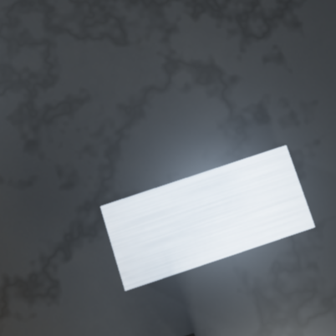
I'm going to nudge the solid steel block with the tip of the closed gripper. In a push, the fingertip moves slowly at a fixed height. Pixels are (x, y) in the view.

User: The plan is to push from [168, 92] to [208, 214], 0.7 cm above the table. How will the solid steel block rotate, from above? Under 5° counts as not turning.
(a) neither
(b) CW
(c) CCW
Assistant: a
